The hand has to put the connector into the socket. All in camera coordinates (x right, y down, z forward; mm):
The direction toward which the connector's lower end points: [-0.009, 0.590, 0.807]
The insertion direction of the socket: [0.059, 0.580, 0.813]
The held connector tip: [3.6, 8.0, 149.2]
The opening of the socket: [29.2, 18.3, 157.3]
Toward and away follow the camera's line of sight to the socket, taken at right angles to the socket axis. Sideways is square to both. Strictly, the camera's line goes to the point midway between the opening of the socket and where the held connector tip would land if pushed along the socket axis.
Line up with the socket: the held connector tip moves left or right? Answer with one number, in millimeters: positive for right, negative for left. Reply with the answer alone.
25.1

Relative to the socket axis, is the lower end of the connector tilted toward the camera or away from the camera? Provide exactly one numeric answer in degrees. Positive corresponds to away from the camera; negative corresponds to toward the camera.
-1

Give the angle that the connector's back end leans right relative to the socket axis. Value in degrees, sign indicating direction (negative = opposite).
4

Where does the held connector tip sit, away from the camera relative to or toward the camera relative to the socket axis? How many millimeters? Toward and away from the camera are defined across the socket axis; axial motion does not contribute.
0.9 mm away
